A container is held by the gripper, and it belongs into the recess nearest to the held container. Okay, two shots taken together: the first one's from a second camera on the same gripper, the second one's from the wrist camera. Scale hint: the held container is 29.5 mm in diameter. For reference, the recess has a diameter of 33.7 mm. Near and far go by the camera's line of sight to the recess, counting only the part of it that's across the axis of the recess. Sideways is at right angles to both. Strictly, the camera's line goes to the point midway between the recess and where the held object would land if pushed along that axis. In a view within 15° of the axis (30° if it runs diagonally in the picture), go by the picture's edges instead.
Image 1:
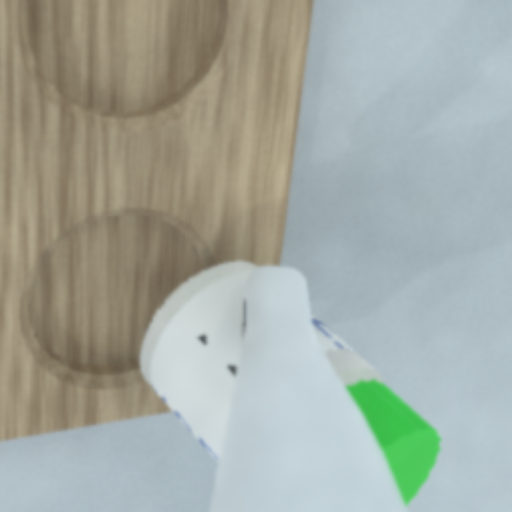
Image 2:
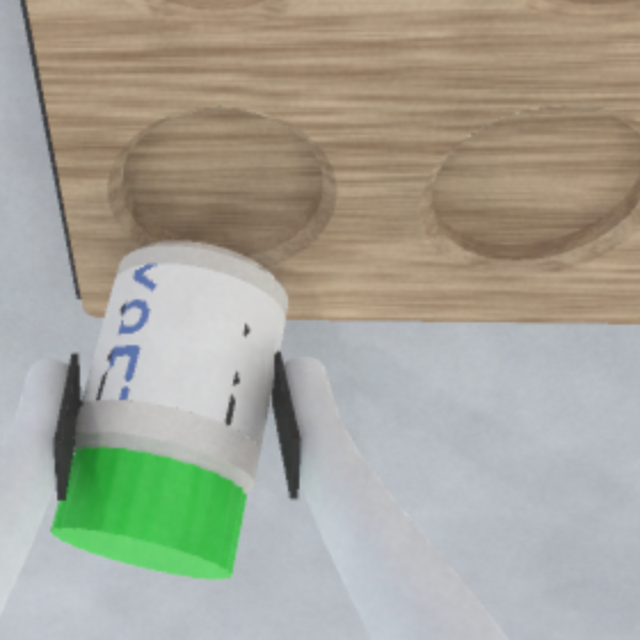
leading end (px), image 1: (201, 321)
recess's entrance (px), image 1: (123, 302)
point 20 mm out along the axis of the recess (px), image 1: (158, 359)
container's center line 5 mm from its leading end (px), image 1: (217, 337)
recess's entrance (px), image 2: (221, 197)
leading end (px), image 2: (204, 277)
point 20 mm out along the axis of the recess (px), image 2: (218, 289)
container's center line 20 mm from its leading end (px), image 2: (179, 386)
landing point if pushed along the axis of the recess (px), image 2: (205, 253)
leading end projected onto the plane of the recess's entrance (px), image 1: (190, 307)
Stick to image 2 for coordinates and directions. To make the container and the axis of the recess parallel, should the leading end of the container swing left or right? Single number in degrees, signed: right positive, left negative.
-10
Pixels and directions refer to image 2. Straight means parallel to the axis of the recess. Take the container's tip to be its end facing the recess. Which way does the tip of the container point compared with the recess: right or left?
Right
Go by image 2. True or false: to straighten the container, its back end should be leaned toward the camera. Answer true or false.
true
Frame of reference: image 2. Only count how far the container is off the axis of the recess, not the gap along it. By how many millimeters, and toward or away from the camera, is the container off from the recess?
13.6 mm away from the camera.
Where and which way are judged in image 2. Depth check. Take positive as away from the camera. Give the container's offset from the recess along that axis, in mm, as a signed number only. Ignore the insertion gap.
+13.6
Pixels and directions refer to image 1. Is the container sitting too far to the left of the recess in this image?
No
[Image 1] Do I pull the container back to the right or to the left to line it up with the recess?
left
